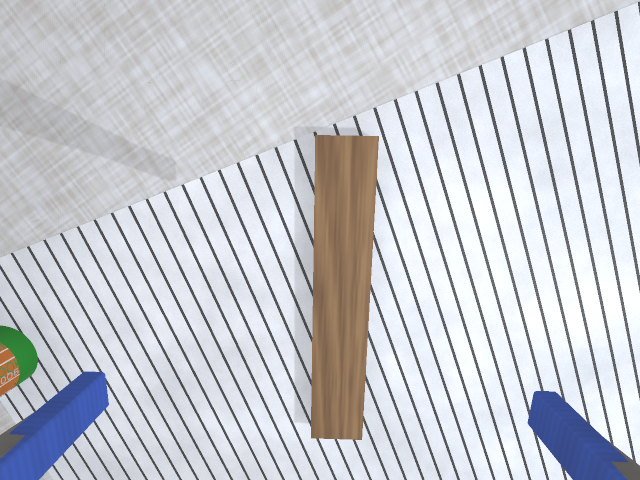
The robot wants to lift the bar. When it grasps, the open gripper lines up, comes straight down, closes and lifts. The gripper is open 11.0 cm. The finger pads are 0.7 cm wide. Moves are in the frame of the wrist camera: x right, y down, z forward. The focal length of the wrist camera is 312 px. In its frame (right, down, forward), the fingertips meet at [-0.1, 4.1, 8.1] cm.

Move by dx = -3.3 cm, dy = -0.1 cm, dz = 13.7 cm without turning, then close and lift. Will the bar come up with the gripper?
No.
